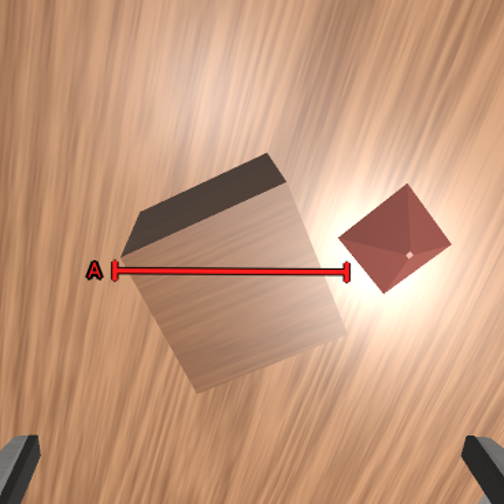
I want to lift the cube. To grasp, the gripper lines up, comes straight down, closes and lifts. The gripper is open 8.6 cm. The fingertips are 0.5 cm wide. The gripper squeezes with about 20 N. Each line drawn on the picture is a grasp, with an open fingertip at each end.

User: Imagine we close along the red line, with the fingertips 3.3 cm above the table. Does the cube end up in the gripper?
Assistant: Yes.
